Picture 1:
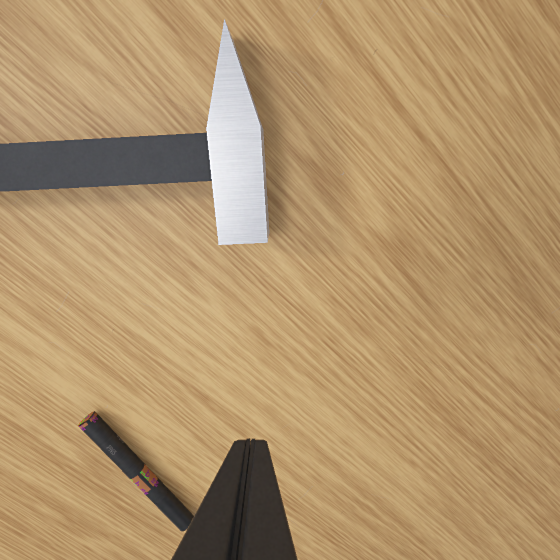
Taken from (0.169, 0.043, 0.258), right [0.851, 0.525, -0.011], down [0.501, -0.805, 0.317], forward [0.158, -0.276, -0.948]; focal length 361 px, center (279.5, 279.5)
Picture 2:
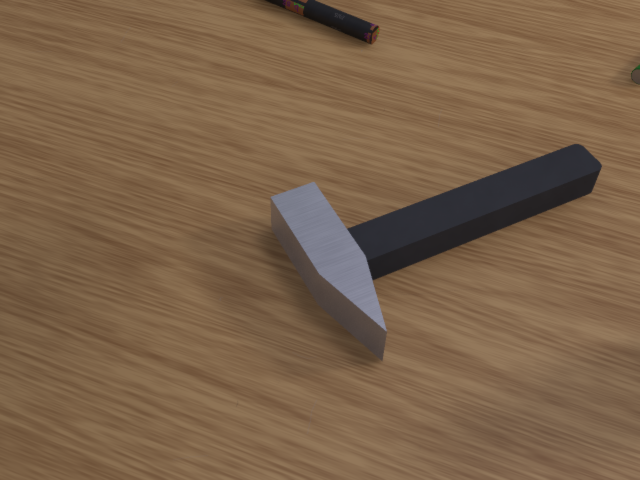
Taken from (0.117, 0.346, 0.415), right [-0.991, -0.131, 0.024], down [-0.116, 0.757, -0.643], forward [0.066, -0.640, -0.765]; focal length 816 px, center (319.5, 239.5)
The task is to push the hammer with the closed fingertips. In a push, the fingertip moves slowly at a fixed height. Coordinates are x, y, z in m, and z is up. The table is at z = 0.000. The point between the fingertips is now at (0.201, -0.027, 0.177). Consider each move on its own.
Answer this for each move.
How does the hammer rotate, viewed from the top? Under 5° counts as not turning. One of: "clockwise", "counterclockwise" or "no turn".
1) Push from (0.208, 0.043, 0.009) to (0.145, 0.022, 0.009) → no turn
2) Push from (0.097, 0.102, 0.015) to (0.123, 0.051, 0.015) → no turn
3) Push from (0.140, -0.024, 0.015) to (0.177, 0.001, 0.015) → counterclockwise
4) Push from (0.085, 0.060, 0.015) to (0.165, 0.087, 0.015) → clockwise
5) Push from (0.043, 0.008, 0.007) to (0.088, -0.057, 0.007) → counterclockwise
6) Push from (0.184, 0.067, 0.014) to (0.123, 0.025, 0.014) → counterclockwise
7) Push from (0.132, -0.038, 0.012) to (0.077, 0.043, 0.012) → clockwise
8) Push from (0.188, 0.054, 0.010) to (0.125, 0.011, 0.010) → no turn
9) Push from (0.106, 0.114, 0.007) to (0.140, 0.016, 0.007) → counterclockwise
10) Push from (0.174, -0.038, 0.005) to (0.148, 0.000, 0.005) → no turn
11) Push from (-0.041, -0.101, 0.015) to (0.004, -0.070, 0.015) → no turn
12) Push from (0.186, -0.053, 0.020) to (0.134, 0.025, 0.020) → no turn
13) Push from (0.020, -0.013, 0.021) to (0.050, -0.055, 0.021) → counterclockwise
